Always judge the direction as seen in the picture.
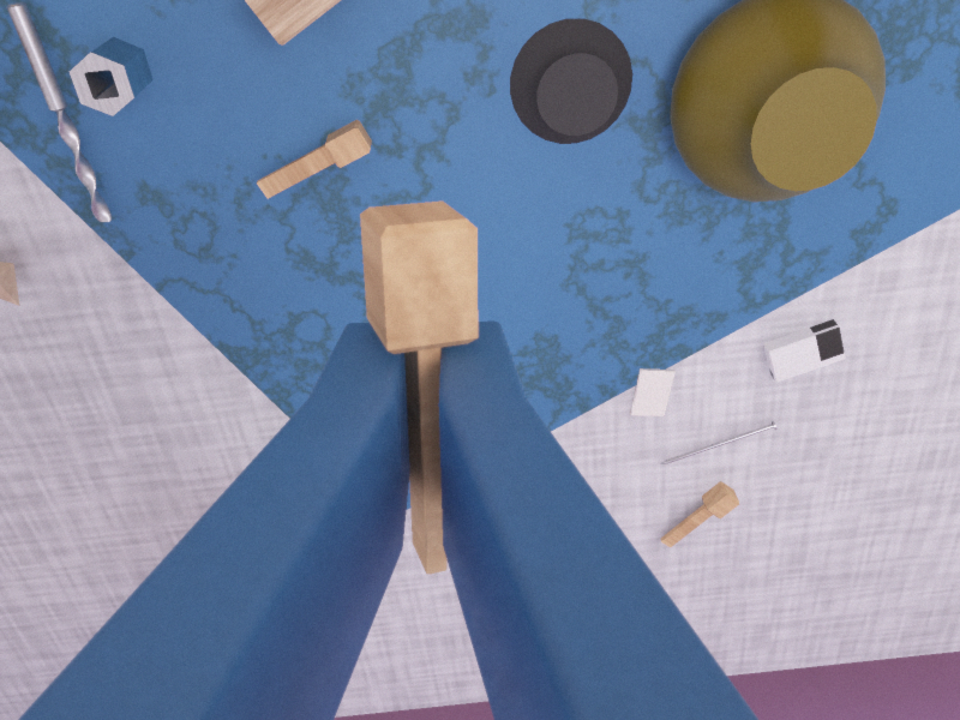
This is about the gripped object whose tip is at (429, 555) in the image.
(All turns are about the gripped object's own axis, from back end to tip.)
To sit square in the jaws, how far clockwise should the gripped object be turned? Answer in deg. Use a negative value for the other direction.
18
